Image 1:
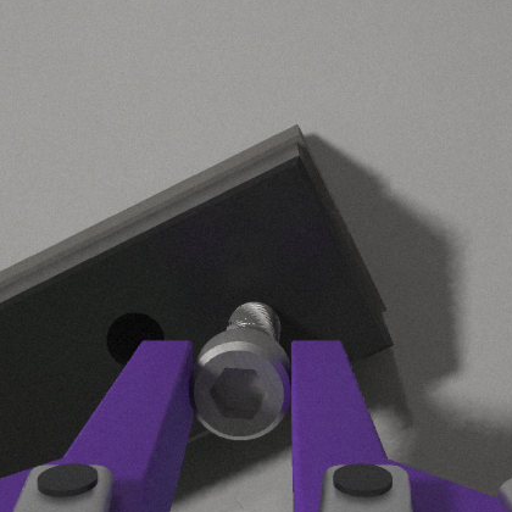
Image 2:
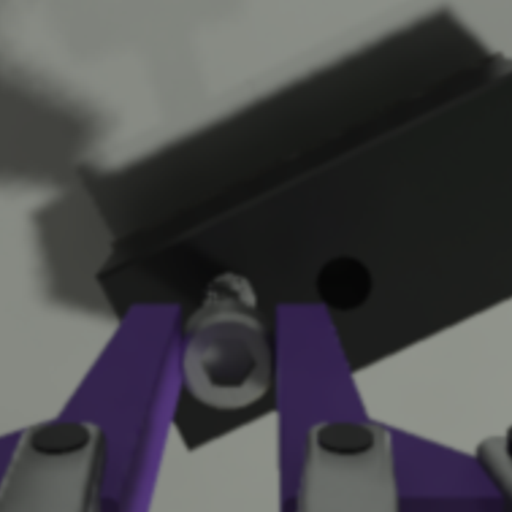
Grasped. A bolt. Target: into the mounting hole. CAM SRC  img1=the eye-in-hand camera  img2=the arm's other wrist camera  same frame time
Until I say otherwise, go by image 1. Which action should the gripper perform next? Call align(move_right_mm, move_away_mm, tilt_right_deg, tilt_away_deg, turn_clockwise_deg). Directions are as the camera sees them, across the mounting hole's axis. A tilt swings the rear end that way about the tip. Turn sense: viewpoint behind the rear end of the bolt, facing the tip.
align(-16.4, 7.5, 2, -1, 0)
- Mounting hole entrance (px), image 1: (135, 340)
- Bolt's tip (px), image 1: (255, 326)
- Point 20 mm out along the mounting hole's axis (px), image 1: (110, 390)
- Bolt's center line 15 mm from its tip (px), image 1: (246, 360)
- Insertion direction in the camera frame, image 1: [0.00, -0.13, 0.99]
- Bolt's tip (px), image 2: (228, 298)
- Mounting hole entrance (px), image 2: (344, 283)
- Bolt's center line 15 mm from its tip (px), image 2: (228, 331)
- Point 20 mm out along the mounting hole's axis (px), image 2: (357, 326)
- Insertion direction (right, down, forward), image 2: [0.00, -0.11, 0.99]
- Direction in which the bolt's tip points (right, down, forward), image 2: [-0.04, -0.12, 0.99]
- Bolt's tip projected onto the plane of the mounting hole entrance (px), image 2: (228, 298)
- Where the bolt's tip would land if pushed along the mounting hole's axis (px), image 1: (255, 325)
